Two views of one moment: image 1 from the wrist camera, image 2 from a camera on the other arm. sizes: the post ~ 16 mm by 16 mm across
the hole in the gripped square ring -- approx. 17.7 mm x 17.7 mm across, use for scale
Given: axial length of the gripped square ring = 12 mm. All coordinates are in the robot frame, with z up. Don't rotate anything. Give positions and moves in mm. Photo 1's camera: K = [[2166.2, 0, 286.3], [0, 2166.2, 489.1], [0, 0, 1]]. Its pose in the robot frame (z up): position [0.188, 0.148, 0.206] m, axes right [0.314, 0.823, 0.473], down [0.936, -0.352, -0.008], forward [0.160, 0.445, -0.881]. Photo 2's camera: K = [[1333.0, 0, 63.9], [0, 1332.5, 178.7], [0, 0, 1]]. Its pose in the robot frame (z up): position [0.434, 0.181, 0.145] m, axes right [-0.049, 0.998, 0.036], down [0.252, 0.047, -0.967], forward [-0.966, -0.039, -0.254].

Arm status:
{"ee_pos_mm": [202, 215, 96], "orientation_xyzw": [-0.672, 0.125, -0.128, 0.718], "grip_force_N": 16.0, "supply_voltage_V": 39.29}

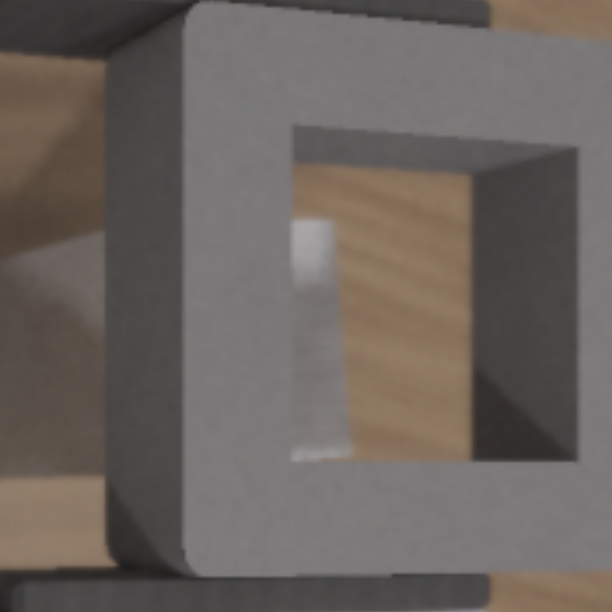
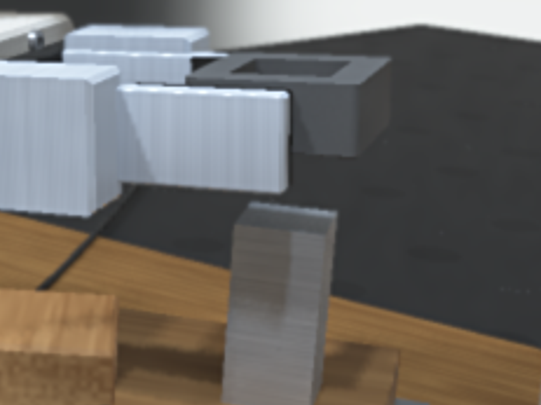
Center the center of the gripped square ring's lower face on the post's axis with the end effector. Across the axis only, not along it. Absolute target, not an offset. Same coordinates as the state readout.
[203, 215, 96]

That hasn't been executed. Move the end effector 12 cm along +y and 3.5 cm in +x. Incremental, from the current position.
[35, 120, 0]
